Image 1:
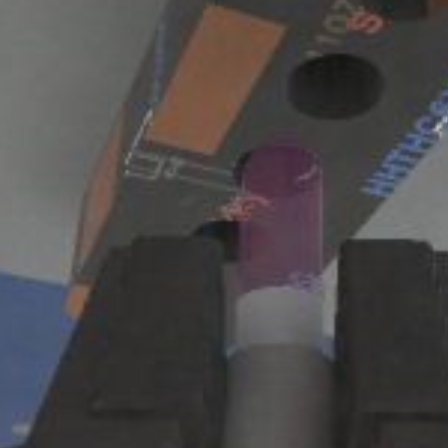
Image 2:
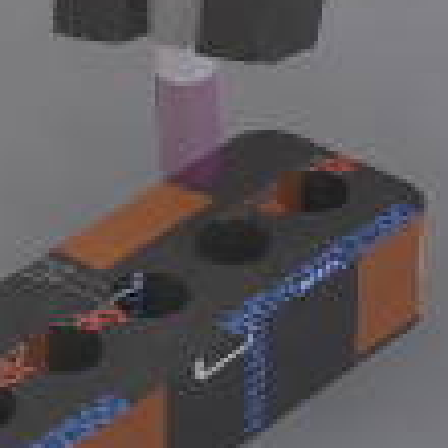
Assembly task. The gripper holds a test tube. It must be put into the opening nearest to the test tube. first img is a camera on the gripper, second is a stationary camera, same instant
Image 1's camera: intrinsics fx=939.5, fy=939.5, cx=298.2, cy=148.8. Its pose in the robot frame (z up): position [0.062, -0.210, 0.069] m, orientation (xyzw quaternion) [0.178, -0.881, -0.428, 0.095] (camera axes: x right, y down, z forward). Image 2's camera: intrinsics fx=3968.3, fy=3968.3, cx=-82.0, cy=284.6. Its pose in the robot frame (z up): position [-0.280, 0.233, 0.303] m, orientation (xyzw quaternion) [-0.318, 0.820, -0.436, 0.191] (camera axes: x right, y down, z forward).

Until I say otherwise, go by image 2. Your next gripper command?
Move the test tube 6 mm right and 2 mm to the near side. Then slide it straight in.
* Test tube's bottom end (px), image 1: (282, 147)
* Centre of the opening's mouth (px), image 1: (335, 88)
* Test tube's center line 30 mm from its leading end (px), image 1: (278, 408)
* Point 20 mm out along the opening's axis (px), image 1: (343, 232)
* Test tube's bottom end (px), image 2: (189, 185)
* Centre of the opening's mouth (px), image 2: (231, 241)
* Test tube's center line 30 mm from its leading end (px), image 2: (183, 3)
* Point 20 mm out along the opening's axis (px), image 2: (232, 121)
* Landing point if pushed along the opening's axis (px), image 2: (189, 236)
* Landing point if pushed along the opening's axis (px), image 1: (282, 90)
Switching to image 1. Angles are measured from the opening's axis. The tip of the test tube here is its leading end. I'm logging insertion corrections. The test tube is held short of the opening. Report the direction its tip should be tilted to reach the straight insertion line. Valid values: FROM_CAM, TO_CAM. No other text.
FROM_CAM
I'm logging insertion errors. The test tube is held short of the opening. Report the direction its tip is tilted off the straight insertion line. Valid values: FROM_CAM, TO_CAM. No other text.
TO_CAM
